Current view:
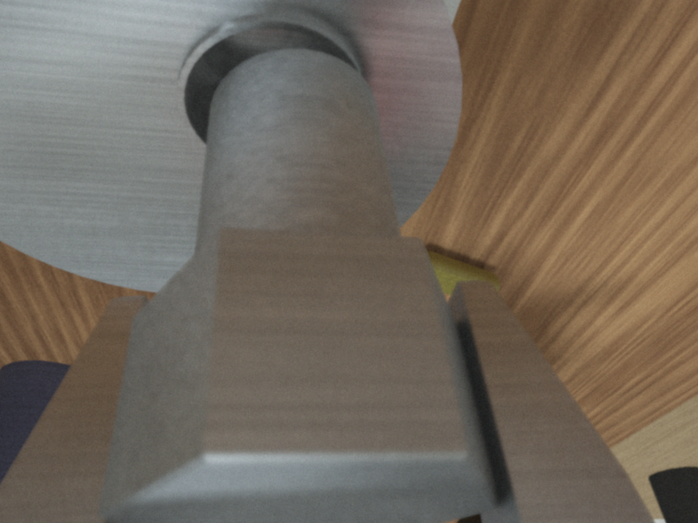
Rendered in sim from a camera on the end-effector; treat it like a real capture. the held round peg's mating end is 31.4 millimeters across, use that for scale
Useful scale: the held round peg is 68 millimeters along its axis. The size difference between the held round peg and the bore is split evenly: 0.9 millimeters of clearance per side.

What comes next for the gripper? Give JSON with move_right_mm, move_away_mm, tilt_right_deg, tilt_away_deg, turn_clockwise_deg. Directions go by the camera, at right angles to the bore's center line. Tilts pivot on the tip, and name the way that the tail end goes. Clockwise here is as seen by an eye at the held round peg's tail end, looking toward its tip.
{"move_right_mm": -4.1, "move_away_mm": -0.3, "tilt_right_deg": 0, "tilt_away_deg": 0, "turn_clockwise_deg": 0}
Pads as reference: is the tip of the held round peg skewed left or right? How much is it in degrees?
0°
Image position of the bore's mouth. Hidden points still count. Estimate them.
[272, 107]
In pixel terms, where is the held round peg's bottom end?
[294, 122]
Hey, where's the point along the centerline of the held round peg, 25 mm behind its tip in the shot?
[298, 224]
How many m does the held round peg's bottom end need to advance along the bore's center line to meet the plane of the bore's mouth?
0.0042 m
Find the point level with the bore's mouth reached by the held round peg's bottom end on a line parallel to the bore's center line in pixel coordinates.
[293, 108]
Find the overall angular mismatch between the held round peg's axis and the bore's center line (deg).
0
